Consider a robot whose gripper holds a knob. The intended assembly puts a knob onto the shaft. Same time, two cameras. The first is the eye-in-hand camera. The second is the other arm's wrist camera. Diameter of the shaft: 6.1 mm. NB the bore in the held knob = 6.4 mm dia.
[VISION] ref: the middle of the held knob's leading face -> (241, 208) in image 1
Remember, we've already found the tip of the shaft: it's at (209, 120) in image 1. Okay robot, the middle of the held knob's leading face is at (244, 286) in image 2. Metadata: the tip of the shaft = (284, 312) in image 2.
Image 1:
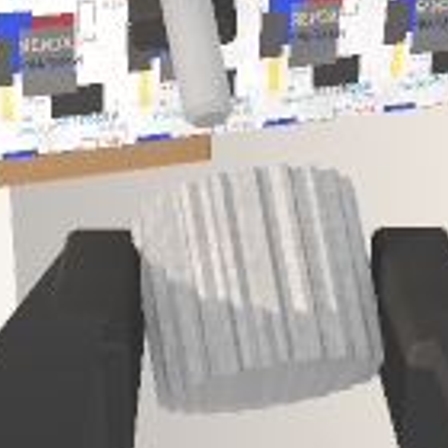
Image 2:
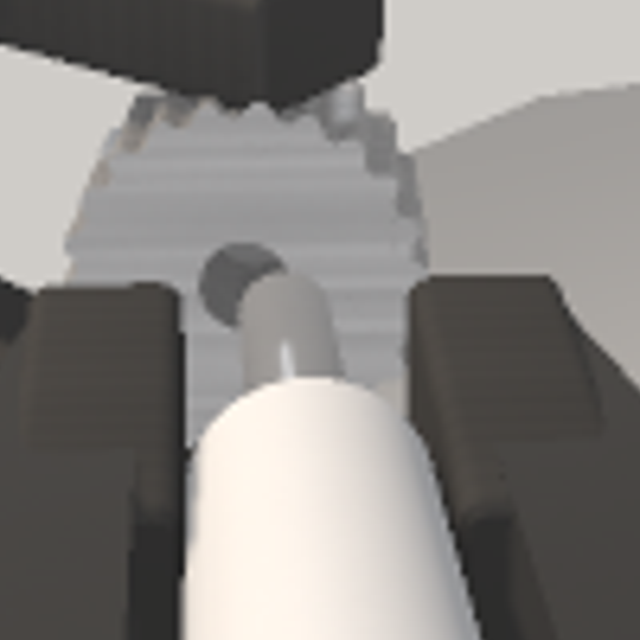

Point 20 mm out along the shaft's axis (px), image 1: (240, 276)
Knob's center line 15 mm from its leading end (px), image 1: (263, 333)
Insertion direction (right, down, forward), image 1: [-0.17, -0.95, 0.28]
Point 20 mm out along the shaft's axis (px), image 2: (274, 242)
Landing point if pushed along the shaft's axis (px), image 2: (248, 334)
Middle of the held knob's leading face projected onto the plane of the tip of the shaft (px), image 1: (221, 109)
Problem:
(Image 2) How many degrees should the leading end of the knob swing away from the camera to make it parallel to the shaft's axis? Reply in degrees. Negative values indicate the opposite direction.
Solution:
-0.6
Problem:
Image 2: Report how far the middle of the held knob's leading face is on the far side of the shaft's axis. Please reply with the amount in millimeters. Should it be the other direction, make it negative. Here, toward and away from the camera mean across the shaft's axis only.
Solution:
+1.2
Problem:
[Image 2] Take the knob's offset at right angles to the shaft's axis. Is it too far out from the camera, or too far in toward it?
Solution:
Too far out from the camera, 1.2 mm.
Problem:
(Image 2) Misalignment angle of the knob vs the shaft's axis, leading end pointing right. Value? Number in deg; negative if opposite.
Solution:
-3.7
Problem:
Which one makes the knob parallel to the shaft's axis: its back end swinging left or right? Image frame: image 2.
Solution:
Left
